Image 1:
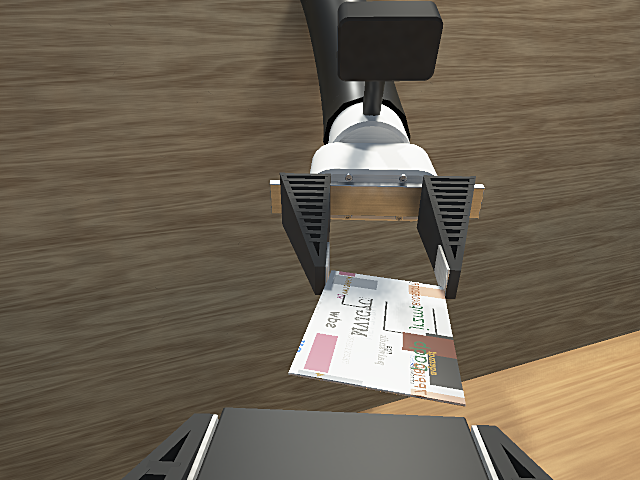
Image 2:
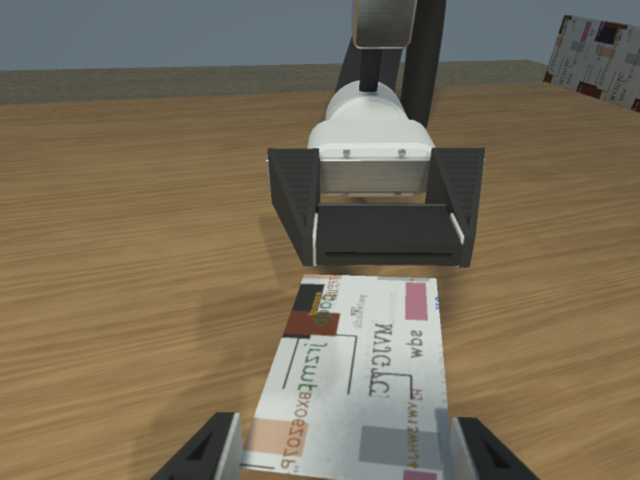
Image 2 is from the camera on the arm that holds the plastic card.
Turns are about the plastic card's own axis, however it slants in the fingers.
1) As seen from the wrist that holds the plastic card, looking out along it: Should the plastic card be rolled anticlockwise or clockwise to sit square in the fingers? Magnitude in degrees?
3.9° clockwise
